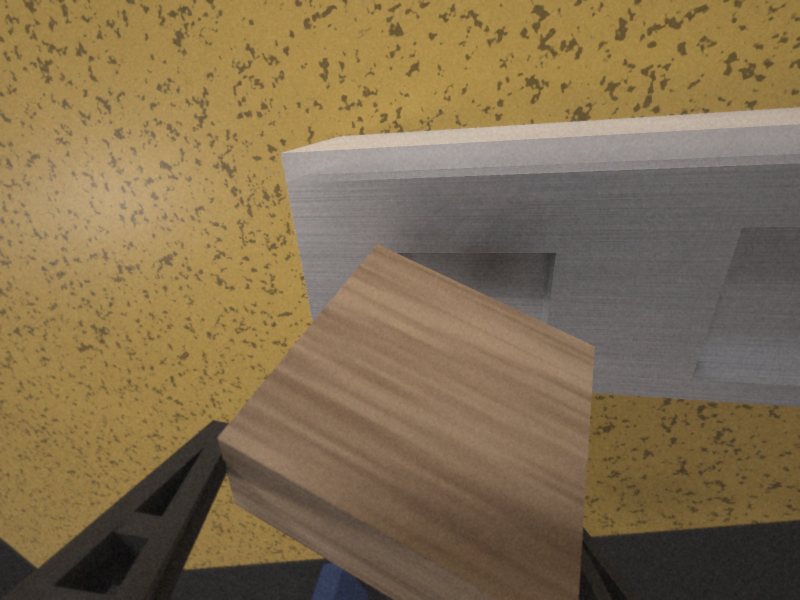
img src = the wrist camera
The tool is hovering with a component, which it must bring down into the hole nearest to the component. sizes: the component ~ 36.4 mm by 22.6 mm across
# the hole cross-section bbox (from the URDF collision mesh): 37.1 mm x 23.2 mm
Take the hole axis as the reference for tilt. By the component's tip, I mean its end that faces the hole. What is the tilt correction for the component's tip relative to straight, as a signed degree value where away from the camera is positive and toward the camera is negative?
+13.8°

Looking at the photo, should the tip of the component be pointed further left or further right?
It should be pointed further left.

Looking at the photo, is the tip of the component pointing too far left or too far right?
It's pointing too far right.

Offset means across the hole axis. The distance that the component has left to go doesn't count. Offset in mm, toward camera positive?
2.2 mm

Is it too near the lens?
Yes

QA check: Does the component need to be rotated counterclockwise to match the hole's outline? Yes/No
Yes

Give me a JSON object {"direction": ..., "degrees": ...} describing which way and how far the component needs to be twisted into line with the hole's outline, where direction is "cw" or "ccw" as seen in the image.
{"direction": "ccw", "degrees": 22.3}

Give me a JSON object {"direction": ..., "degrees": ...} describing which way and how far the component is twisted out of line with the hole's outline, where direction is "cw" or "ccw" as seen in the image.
{"direction": "cw", "degrees": 22.3}
